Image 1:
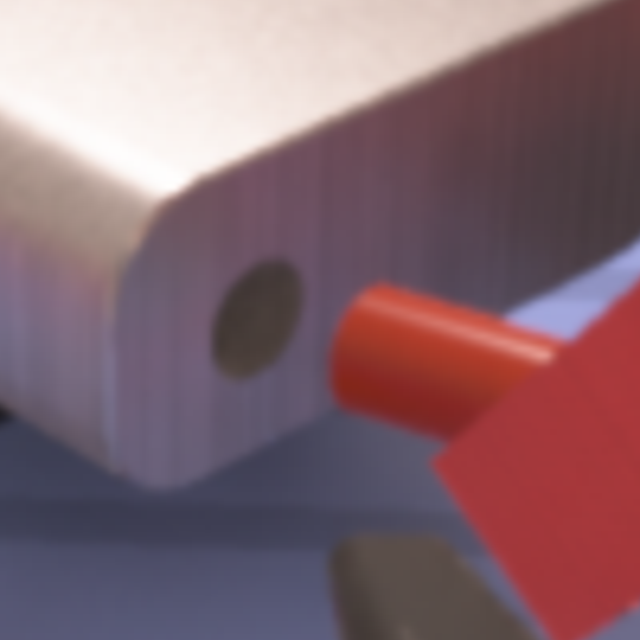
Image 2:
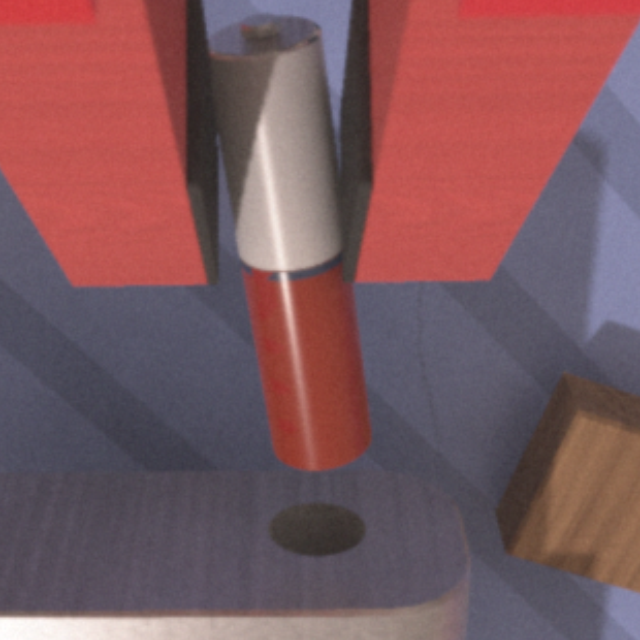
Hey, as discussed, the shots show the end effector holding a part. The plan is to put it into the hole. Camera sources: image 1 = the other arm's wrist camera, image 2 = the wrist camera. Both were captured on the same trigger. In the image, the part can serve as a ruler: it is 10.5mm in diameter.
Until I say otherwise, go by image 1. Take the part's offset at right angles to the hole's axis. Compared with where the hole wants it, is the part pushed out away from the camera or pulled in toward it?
Pulled in
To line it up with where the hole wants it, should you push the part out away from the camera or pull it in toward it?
Push out
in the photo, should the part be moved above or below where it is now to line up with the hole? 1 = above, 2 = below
2
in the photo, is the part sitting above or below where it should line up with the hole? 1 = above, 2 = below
1
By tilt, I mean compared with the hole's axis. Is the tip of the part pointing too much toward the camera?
Yes
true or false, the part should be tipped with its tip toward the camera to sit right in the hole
false
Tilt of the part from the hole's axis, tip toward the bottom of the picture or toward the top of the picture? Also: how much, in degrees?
9° down
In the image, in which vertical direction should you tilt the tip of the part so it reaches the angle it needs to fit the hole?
Up
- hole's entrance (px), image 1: (257, 320)
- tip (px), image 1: (365, 348)
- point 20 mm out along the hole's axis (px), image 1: (433, 415)
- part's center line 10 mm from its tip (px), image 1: (467, 380)
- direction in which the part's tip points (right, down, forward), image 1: [-0.77, -0.29, 0.56]
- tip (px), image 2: (322, 443)
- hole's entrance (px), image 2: (317, 528)
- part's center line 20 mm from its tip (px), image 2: (297, 276)
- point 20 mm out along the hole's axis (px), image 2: (317, 368)
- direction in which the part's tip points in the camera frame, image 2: [0.14, 0.81, 0.56]
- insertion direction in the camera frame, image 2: [0.01, 0.87, 0.48]
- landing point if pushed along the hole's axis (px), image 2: (322, 544)
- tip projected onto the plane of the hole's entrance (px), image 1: (253, 289)
